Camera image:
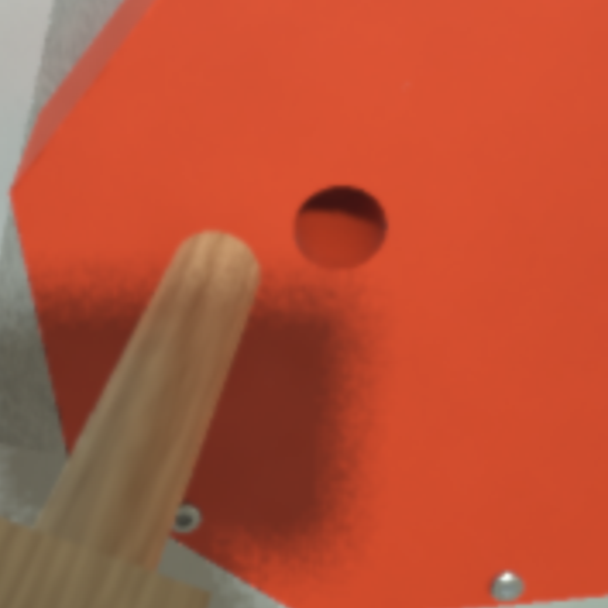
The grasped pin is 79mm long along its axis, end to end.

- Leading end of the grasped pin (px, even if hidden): (218, 267)
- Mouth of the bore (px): (340, 228)
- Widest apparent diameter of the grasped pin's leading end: 66 px
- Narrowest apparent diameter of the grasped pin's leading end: 57 px
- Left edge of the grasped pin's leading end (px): (186, 267)
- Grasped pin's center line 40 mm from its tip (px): (116, 500)
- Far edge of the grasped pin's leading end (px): (221, 296)
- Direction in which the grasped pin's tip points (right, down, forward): [0.20, -0.43, 0.88]
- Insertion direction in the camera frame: [0.00, -0.44, 0.90]

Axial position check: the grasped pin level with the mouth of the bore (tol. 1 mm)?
Yes
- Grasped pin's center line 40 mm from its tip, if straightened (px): (219, 507)
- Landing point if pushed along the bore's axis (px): (218, 263)

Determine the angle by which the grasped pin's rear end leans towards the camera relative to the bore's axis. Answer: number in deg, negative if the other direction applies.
1

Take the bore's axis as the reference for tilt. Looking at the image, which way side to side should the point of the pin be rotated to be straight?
Left

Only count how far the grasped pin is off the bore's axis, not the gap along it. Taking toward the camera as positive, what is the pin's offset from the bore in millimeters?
-2.6 mm

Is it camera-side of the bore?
No.
